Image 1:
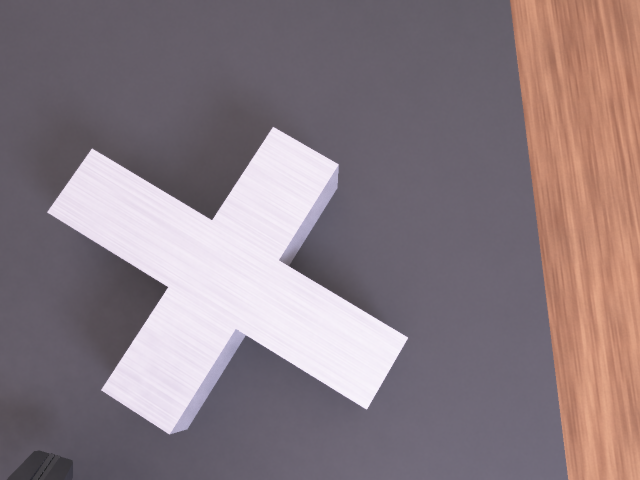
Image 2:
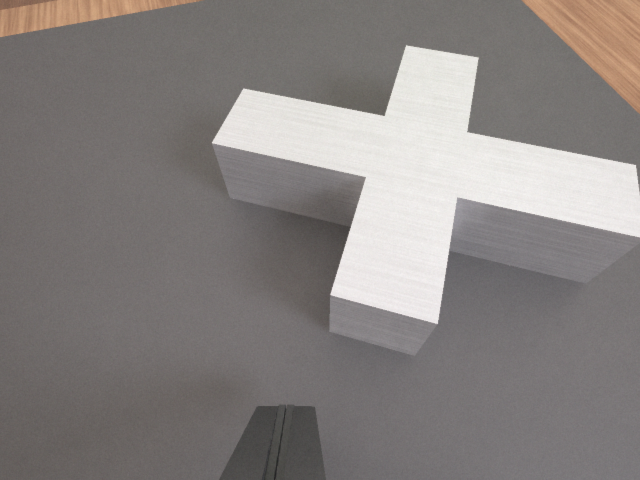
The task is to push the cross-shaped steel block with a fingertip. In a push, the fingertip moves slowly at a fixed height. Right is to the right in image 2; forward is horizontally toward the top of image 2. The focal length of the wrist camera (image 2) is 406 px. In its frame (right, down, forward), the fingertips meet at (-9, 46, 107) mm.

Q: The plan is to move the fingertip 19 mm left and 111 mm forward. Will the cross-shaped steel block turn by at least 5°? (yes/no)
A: yes
